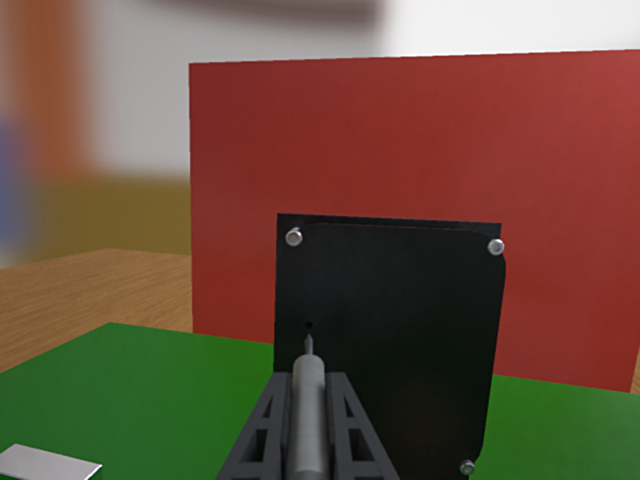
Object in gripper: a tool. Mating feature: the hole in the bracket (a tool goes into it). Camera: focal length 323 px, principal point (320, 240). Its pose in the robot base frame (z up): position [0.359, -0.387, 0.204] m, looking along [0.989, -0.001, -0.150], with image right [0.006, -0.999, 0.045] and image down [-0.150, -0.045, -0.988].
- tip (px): (309, 334)
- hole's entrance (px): (309, 325)
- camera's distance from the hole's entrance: 12.3 cm
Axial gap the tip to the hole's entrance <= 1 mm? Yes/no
yes
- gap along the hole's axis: 0 mm
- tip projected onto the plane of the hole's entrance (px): (309, 334)
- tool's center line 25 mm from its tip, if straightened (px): (305, 372)
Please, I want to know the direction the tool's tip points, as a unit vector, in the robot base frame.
[0.99, 0.04, 0.17]
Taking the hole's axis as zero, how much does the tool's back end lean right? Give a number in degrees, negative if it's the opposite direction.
3
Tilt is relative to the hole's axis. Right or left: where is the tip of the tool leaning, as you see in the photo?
left
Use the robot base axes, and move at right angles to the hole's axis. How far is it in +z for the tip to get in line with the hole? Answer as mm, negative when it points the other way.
4
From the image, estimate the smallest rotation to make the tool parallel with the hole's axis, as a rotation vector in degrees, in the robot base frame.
[0, 10, -2]
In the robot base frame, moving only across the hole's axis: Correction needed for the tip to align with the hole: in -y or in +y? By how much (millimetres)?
0 mm
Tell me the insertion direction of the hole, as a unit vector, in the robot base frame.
[1.00, 0.00, 0.00]
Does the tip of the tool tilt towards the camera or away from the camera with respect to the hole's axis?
towards
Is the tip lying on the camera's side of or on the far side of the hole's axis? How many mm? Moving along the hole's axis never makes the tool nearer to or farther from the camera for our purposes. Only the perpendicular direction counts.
4 mm to the far side
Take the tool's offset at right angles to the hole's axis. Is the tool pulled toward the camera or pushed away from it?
pushed
